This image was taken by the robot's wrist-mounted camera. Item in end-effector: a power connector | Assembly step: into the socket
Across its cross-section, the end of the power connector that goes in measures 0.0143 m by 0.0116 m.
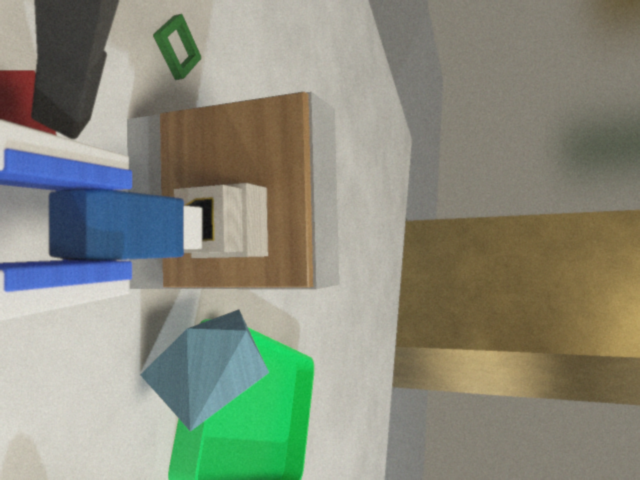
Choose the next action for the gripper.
Shift the power connector 3.4 mm up in the image and 1.7 mm closer to the camera. Then slide it straight in.
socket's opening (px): (198, 219)
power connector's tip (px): (188, 228)
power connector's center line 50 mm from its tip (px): (73, 224)
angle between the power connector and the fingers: 0 degrees
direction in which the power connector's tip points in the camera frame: [0.37, 0.00, 0.93]
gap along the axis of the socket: 3.7 mm
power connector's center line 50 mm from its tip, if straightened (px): (73, 221)
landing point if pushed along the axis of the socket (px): (194, 228)
